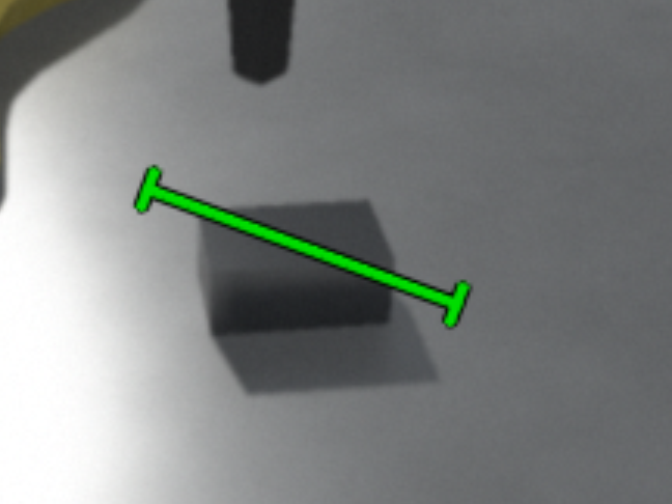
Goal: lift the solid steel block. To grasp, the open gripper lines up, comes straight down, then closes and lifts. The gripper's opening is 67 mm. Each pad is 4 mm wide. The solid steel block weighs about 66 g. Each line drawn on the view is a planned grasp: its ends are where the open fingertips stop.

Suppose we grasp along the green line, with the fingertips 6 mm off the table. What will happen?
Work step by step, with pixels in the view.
Open fingertips: (147, 189) and (456, 304)
Way in: clear.
The fingers overlap it by 8 mm from their tips.
They meet a corner or a slope.
That's too steep for friction to hold.
Answer: It slips out as the fingers close.
